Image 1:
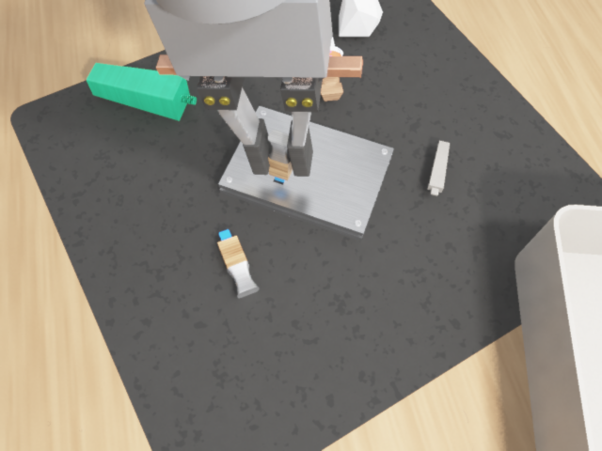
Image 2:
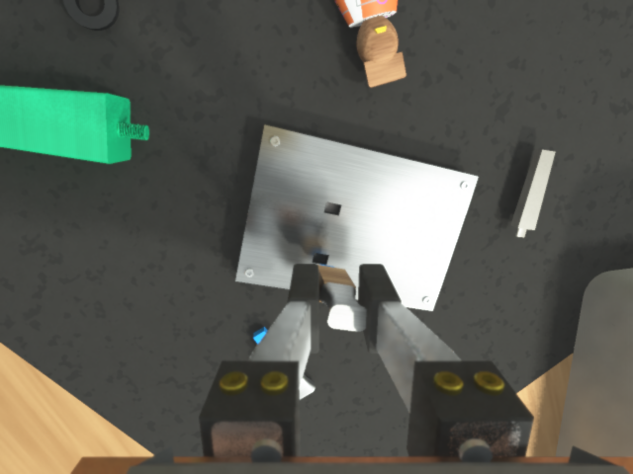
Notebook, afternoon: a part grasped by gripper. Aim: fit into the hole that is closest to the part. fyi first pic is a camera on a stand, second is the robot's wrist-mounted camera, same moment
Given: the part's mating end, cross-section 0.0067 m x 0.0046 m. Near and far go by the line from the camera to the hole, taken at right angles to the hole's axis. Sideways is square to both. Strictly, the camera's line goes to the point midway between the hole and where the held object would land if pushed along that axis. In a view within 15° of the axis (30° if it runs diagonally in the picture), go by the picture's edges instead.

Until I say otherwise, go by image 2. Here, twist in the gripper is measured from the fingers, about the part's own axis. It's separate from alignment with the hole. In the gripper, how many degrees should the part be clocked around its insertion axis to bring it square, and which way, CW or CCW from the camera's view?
13° CCW
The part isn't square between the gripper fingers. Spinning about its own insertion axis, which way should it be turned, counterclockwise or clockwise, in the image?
counterclockwise
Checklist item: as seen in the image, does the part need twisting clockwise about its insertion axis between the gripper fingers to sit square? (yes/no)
No
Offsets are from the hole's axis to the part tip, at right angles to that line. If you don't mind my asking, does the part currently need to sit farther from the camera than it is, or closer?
closer
